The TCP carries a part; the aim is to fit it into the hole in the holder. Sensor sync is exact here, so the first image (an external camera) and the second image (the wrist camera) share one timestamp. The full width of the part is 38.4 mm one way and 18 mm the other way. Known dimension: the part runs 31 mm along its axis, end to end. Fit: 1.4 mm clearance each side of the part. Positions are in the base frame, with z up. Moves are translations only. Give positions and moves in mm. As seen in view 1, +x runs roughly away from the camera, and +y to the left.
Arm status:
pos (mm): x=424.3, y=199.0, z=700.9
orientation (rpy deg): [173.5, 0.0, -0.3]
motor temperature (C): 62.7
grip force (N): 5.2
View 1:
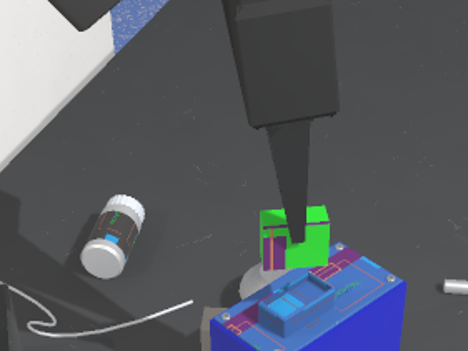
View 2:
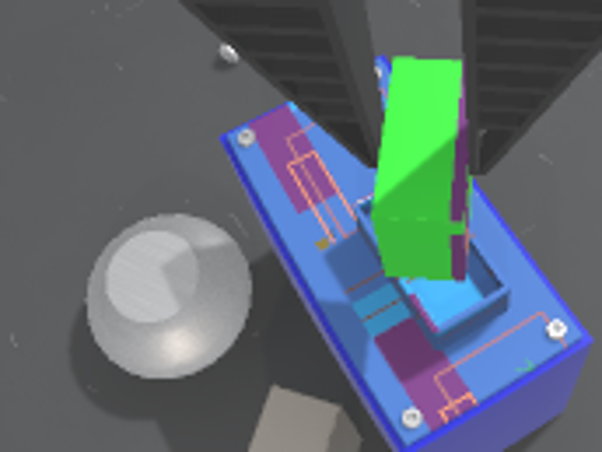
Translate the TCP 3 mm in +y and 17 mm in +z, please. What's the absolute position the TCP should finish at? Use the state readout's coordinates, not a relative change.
x=424.3, y=202.0, z=717.9
